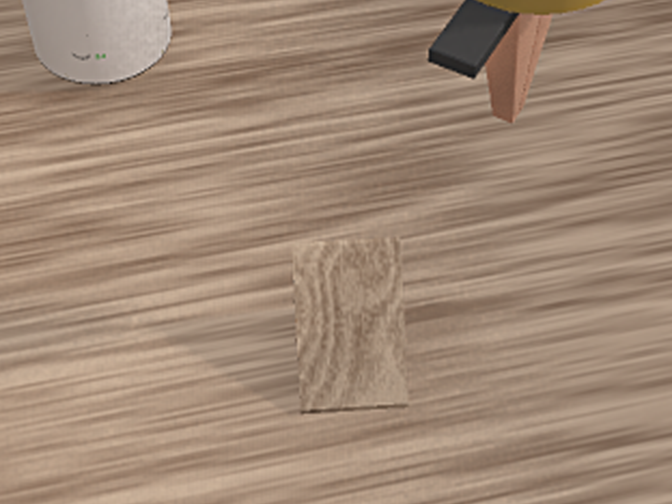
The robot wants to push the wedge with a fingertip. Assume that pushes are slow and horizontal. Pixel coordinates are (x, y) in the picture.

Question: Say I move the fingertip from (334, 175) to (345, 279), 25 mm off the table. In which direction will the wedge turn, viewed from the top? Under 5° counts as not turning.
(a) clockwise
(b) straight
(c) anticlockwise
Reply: b
